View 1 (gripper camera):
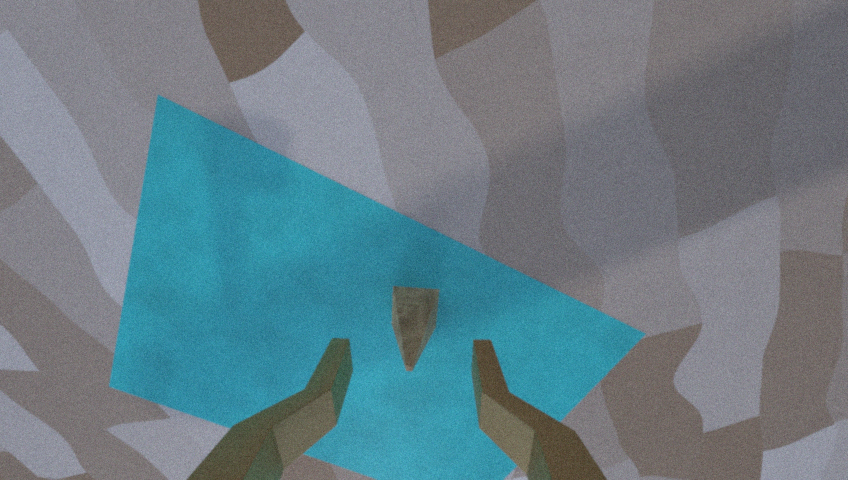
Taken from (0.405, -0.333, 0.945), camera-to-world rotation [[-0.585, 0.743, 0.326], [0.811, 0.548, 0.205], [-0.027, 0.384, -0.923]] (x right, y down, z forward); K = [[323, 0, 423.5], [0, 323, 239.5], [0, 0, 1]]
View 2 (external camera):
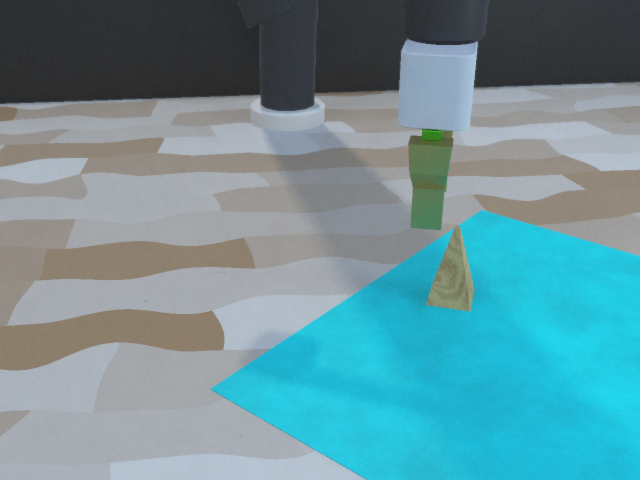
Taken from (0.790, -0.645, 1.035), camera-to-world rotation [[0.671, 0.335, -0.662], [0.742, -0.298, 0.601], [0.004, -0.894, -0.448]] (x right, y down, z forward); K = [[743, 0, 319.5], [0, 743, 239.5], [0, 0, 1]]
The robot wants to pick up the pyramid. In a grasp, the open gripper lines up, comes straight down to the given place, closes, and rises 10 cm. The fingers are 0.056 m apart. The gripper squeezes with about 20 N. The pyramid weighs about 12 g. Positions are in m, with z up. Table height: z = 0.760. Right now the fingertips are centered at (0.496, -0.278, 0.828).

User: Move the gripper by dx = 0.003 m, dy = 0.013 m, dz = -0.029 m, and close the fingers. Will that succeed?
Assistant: Yes

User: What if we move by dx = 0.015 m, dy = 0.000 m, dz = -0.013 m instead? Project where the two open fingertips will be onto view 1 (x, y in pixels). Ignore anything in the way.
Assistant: (342, 355) and (450, 356)

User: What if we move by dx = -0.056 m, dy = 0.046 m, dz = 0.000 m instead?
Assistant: (506, 325) and (636, 326)
